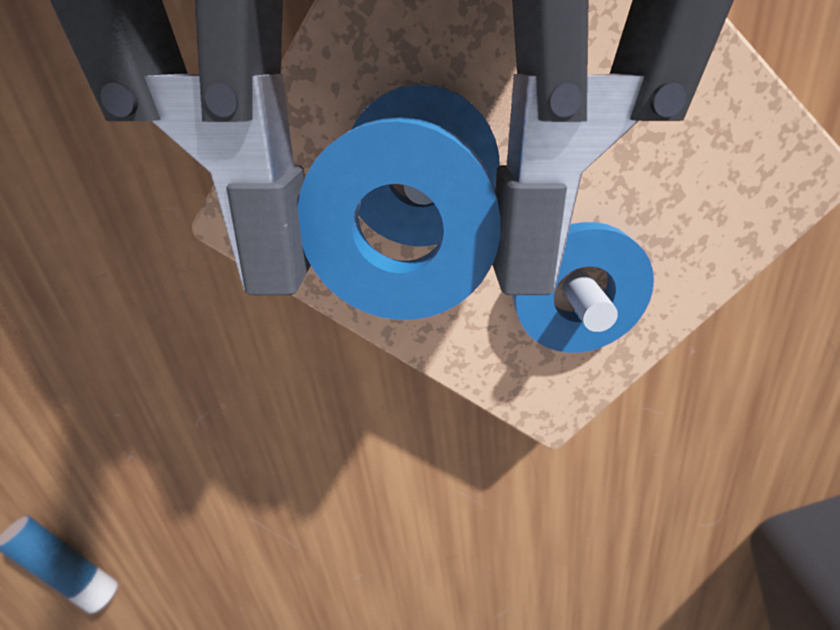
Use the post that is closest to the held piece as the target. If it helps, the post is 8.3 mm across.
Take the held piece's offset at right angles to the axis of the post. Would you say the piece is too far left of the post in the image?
Yes
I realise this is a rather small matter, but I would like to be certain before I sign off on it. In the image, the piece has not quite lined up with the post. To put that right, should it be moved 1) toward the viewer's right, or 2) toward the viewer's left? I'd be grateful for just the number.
1
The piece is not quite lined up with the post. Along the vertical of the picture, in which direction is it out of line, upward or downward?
Downward
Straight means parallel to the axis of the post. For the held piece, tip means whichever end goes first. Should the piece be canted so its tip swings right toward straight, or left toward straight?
Left
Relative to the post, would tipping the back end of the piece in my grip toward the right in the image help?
Yes
